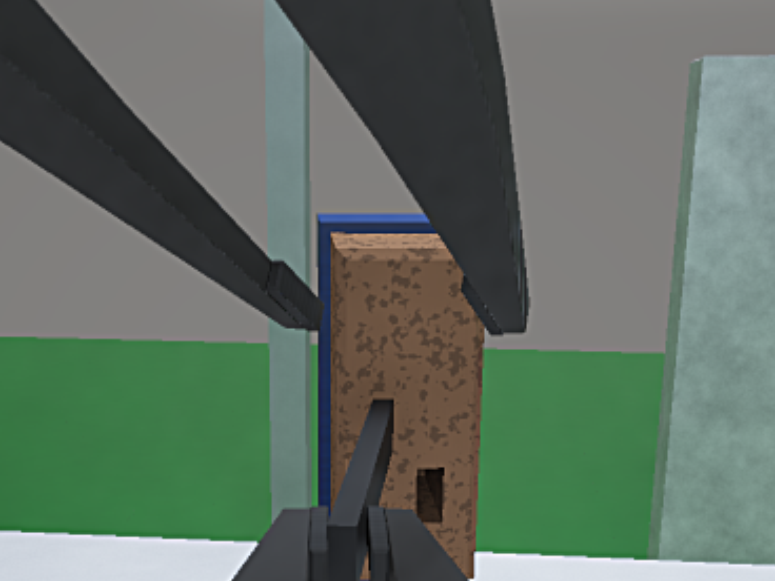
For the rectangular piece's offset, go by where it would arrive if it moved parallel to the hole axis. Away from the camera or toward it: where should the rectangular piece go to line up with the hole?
Away from it

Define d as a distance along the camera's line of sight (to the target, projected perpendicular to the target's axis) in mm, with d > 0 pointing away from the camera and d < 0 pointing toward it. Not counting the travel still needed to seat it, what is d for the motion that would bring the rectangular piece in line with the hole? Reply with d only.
17.3

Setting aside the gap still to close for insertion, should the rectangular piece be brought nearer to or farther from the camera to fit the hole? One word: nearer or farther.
farther

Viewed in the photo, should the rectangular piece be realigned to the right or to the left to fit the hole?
Right

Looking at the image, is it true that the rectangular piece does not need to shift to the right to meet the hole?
No

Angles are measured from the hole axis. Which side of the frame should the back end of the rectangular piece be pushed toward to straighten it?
Right

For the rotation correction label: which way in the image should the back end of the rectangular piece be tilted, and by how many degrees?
Right, 9°
